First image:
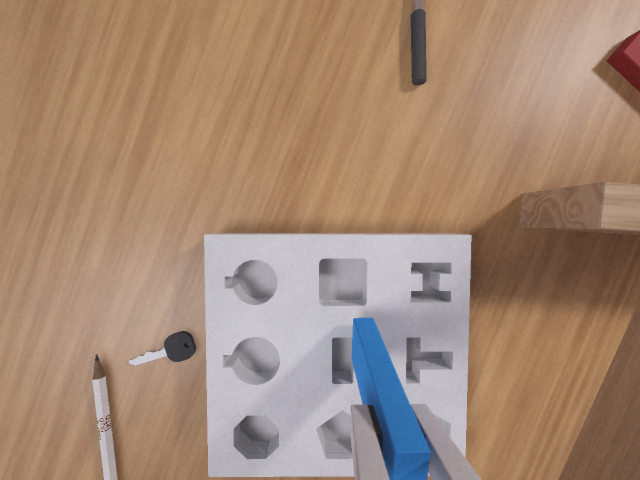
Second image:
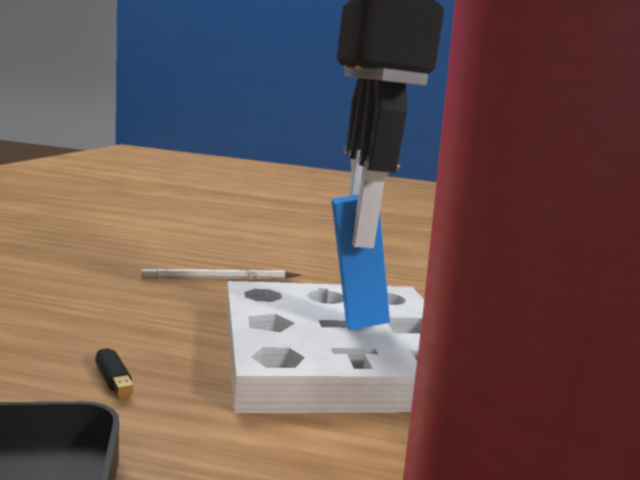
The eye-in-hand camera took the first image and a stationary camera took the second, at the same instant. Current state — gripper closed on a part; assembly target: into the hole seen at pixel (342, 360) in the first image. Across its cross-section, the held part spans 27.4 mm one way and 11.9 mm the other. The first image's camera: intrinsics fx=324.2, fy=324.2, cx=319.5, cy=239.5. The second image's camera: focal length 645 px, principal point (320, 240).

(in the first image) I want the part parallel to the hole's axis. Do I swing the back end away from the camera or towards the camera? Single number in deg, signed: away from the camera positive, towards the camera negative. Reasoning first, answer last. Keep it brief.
If it were straight, the part would be seen about 21° from end-on
It's seen about 34° from end-on
Its back end leans 34 - 21 = 13° away from the camera, so its tip points towards the camera
Final answer: -13
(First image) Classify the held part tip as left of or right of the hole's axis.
right
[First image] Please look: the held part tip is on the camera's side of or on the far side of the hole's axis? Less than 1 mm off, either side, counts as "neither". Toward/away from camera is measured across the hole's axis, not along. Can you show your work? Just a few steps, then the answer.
The first image: tip at (362, 338), hole at (342, 360)
The second image: tip at (367, 322), hole at (340, 323)
Let g be the gap along the axis, d the offset away from the first image's camera, and s the offset to the right in the first image
s ≈ 14.6 mm
In the first image it looks -9.8 mm out along the axis: 0.4 g + 0.91 d - 0.08 s = -9.8
In the second image it looks 2.6 mm out along the axis: 0.93 g - 0.18 d - 0.32 s = 2.6
Solving: g = 5.5 mm, d = -11.9 mm
Final answer: camera's side
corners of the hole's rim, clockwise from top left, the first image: (332, 337), (353, 337), (353, 384), (331, 384)
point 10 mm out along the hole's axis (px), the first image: (344, 368)
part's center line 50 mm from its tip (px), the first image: (383, 404)
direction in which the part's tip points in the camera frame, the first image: [-0.05, -0.27, 0.96]
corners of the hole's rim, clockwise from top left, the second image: (317, 319), (359, 320), (363, 328), (321, 327)
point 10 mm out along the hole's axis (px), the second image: (342, 309)
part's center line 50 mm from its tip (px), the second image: (360, 251)
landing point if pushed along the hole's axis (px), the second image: (366, 330)
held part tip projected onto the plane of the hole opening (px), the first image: (361, 335)
